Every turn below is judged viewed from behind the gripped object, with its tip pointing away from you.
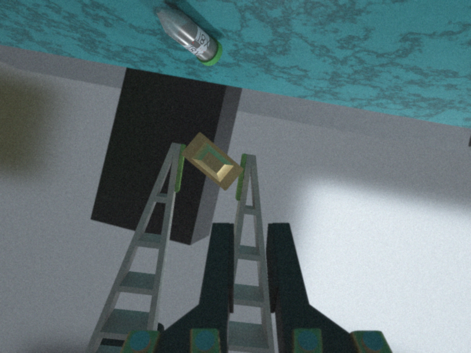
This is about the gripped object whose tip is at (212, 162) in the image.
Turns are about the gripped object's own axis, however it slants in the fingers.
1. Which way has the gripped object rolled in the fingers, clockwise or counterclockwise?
counterclockwise
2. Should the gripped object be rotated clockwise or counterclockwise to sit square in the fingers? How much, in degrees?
clockwise, 32°
